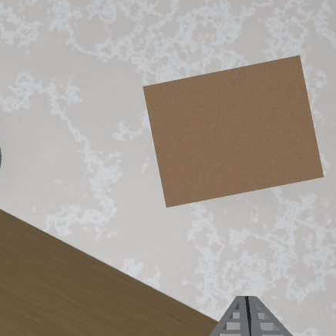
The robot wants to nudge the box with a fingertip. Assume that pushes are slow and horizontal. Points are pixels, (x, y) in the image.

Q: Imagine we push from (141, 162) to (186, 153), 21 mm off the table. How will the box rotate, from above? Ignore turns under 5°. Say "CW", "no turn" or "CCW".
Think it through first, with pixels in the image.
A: In the image, it goes mostly right.
The center of mass is at (232, 140).
The push's line passes through the center of mass.
Pushing right, through the center of mass, slides it with almost no turn.
Answer: no turn
